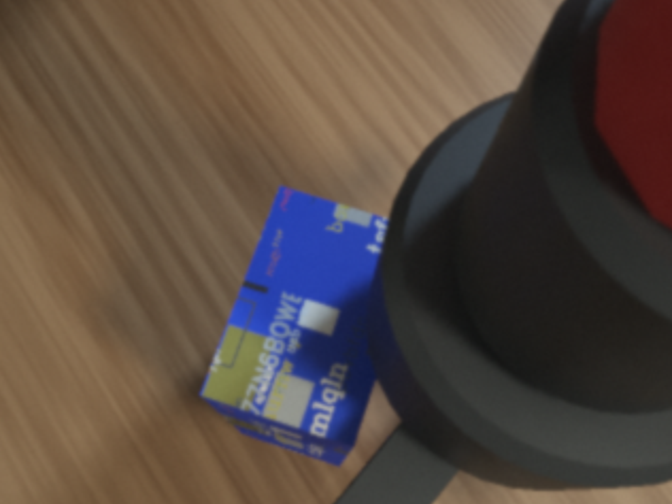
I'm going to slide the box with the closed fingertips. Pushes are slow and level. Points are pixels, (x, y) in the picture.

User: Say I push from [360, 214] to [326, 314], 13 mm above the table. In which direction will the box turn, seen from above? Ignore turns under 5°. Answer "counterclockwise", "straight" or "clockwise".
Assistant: straight
